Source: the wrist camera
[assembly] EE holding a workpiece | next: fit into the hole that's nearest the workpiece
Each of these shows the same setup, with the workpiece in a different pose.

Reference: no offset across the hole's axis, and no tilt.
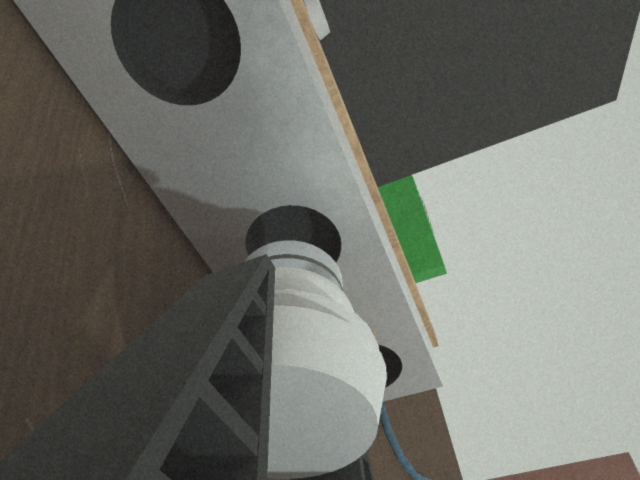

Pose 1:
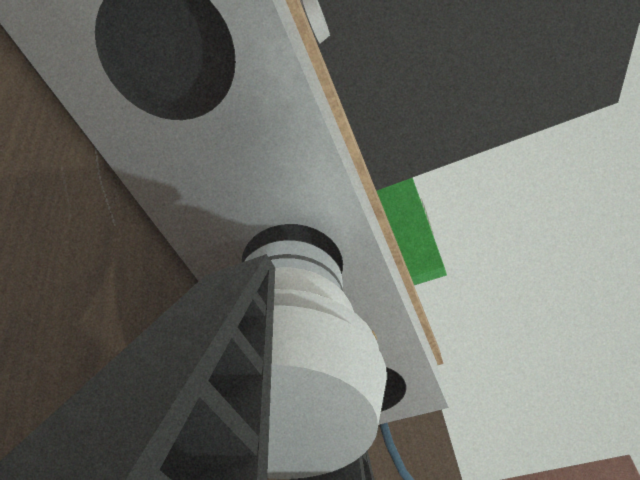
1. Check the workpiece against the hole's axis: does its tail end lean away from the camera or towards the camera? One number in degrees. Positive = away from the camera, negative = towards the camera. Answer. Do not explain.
0
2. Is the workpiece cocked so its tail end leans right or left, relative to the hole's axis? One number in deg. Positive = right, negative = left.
0
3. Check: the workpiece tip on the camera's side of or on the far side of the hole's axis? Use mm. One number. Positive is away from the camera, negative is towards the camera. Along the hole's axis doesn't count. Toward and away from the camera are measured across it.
-0.3
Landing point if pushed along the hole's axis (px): (292, 265)
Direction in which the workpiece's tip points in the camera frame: [0.00, -0.58, 0.81]
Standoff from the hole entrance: 6.3 mm

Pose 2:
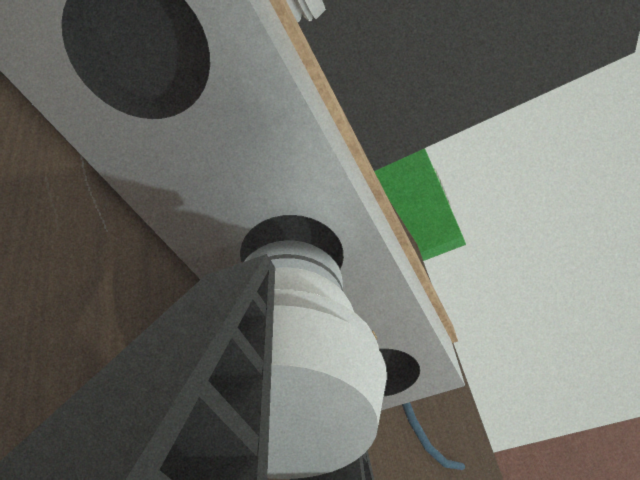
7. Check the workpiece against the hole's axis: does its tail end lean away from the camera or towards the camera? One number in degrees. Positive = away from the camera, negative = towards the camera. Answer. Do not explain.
-3
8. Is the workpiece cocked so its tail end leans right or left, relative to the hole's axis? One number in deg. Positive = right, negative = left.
-1
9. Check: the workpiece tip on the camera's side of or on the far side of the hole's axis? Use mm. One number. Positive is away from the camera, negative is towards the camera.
+2.8
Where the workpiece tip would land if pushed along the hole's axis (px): (291, 265)
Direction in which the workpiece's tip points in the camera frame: [0.00, -0.58, 0.81]
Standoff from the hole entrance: 6.0 mm

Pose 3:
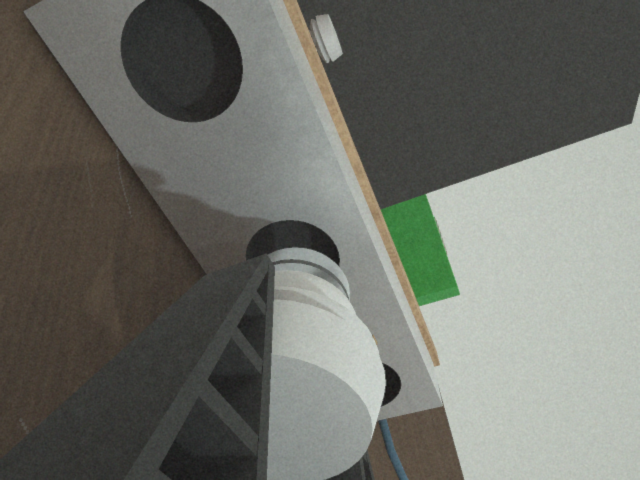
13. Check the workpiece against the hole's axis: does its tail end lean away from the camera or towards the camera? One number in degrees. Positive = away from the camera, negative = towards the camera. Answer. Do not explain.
-2
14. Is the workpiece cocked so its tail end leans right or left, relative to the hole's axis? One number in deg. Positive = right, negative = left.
-3
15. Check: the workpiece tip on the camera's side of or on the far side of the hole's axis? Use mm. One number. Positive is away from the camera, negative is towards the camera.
-1.8
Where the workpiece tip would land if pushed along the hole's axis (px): (302, 257)
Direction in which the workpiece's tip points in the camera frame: [0.08, -0.51, 0.86]
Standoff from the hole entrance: 14.6 mm

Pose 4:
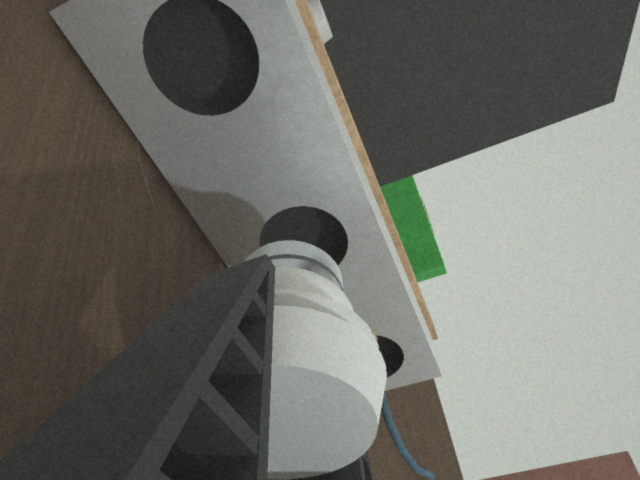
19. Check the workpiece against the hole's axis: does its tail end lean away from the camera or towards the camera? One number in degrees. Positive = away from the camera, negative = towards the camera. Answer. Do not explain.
0
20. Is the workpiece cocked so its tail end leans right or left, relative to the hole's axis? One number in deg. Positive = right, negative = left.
0
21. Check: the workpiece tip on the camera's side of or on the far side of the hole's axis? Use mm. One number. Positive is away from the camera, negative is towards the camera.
-5.5
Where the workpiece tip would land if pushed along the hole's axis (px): (295, 229)
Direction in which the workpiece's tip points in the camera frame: [0.00, -0.58, 0.81]
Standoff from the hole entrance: 24.1 mm

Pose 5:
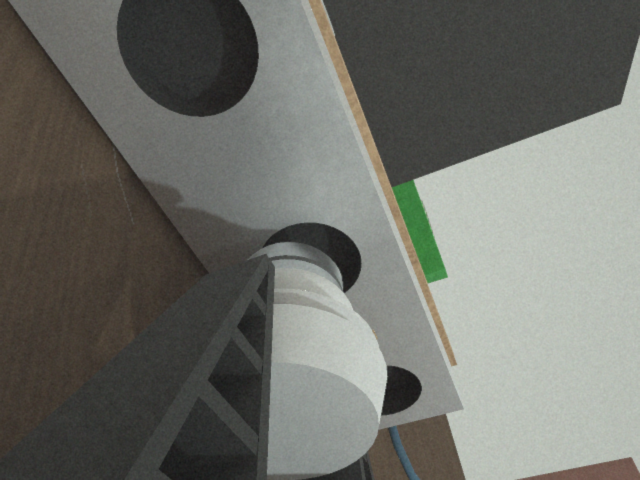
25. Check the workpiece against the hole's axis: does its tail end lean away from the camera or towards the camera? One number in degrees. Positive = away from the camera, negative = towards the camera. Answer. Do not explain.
-1
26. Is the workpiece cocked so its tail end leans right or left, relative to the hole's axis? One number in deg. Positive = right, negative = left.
0
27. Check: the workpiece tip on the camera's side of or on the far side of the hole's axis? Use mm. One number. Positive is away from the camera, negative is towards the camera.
+1.8
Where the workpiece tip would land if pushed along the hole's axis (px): (291, 269)
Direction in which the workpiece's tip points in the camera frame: [0.00, -0.56, 0.83]
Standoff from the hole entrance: 5.2 mm

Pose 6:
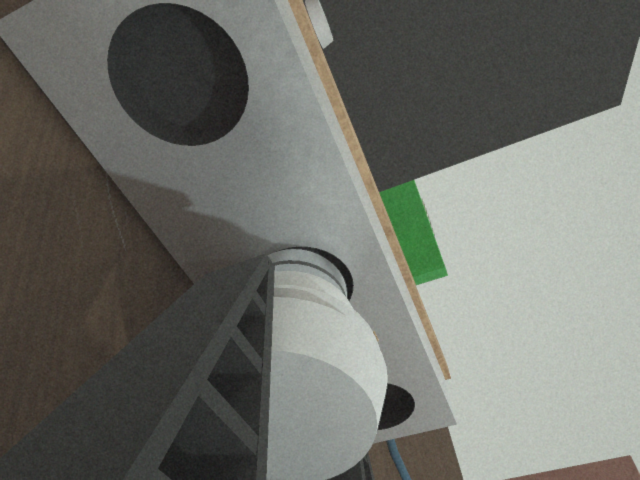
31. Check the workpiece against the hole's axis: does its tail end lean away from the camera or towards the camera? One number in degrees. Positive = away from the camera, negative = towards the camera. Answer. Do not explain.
-6
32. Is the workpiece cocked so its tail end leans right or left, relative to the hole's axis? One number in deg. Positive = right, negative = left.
-2
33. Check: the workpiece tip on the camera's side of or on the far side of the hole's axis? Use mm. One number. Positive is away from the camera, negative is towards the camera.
-1.0
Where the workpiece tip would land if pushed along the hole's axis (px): (296, 284)
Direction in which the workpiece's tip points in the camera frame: [0.04, -0.49, 0.87]
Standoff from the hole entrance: 2.5 mm
